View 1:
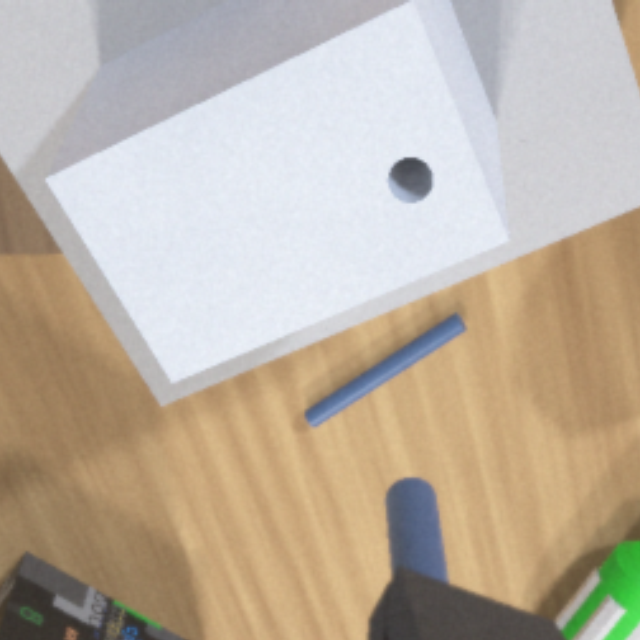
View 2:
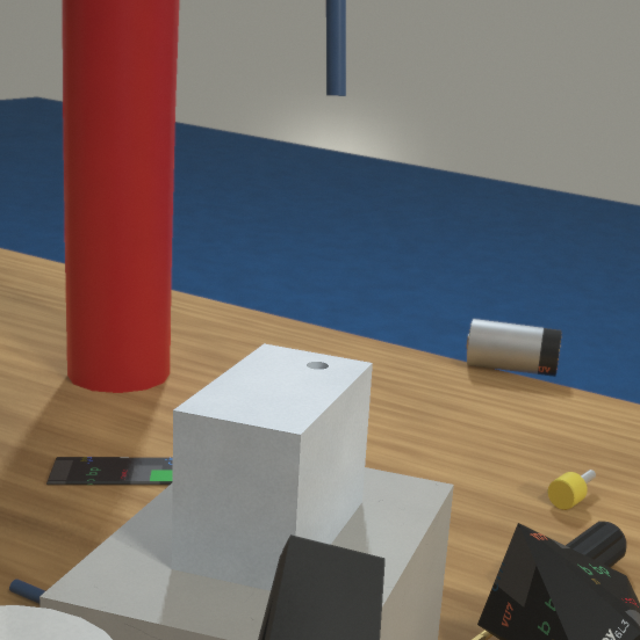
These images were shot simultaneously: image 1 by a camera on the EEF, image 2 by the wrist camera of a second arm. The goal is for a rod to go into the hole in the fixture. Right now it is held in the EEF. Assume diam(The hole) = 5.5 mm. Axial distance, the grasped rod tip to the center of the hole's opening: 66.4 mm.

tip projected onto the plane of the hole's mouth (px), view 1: (413, 186)
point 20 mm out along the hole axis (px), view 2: (321, 288)
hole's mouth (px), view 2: (317, 365)

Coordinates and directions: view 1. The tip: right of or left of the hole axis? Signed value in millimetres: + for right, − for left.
0.3
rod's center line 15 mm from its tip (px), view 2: (336, 27)
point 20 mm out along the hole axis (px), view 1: (409, 253)
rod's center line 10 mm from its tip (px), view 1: (417, 556)
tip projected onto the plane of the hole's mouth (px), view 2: (320, 366)

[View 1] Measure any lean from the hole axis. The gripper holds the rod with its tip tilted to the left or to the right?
The tip is tilted to the left.

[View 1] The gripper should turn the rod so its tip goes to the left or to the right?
So the tip goes to the right.
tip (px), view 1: (411, 500)
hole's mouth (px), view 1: (410, 180)

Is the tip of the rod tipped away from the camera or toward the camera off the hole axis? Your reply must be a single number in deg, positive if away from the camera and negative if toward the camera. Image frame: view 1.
8
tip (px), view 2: (336, 95)

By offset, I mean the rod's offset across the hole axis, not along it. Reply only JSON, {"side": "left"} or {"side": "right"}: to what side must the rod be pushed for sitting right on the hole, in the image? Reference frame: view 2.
{"side": "left"}

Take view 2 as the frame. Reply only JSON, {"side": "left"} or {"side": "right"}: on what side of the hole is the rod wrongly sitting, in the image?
{"side": "right"}
